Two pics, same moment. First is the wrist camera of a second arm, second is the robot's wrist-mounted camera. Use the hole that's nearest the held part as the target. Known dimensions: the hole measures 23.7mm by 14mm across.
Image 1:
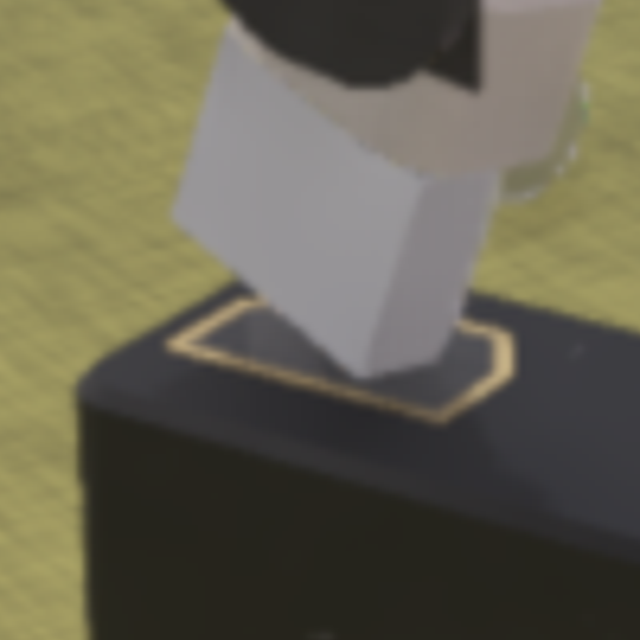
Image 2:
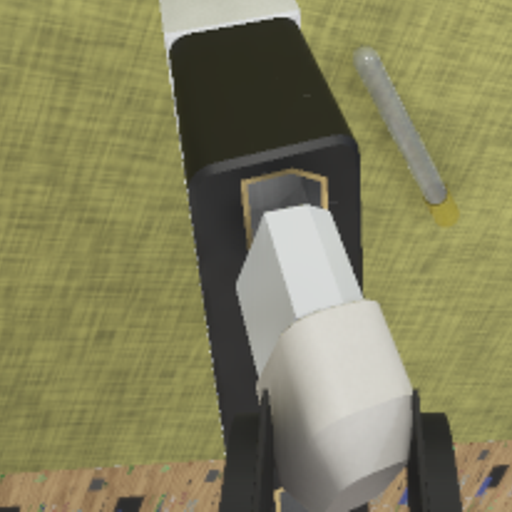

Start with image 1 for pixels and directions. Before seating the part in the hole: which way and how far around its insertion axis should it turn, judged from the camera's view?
counterclockwise 14°
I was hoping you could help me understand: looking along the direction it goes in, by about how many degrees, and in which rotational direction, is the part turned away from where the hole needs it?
14° clockwise
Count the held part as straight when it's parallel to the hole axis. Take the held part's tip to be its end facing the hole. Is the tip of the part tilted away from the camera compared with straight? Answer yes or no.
yes
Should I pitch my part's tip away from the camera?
No.
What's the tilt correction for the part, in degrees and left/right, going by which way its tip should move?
16° right
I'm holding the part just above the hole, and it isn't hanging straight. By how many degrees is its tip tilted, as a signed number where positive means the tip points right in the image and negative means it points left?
-16°
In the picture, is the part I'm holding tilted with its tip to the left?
Yes
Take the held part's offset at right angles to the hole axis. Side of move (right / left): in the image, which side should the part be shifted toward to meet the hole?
Right
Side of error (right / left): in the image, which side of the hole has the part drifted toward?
Left
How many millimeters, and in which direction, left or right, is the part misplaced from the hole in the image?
2.5 mm, left
